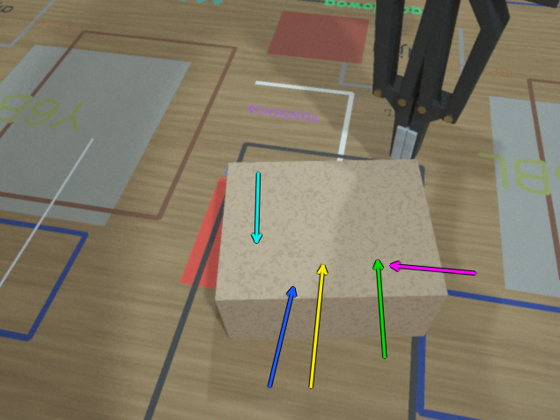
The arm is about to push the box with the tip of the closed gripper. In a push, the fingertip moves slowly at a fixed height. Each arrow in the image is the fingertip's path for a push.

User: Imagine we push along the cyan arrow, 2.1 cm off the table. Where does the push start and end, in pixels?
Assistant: From [258, 173] to [256, 241]

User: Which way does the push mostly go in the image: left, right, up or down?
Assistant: down

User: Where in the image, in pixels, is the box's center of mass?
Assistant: [325, 248]

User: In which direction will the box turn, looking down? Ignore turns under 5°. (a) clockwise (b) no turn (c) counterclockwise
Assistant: c
